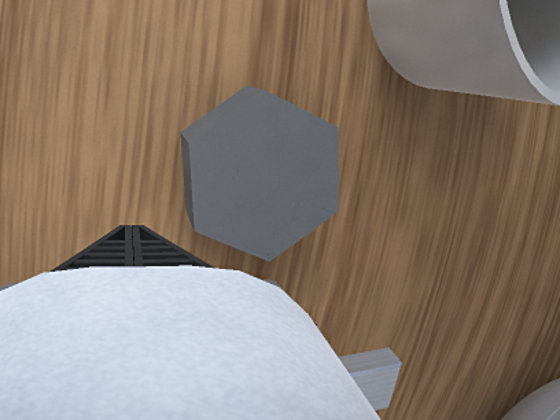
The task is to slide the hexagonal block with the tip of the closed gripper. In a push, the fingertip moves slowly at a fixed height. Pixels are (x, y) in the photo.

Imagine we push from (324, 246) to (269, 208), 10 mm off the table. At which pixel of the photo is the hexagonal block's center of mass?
(259, 171)

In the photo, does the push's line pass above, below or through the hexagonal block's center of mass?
Below it

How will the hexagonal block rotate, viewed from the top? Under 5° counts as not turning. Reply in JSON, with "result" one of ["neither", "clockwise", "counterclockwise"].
{"result": "clockwise"}
